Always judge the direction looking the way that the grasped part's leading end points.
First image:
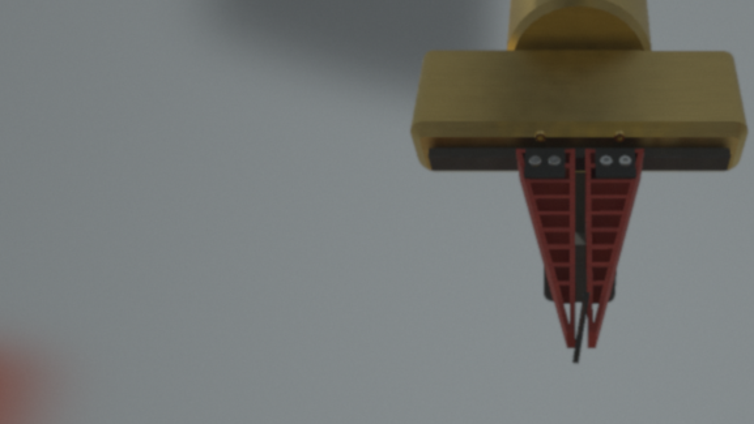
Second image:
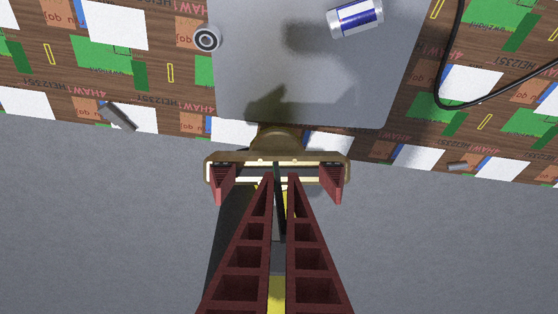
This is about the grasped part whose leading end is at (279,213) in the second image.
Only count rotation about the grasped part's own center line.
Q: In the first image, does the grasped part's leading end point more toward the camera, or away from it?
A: toward

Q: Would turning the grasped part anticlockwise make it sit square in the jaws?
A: no
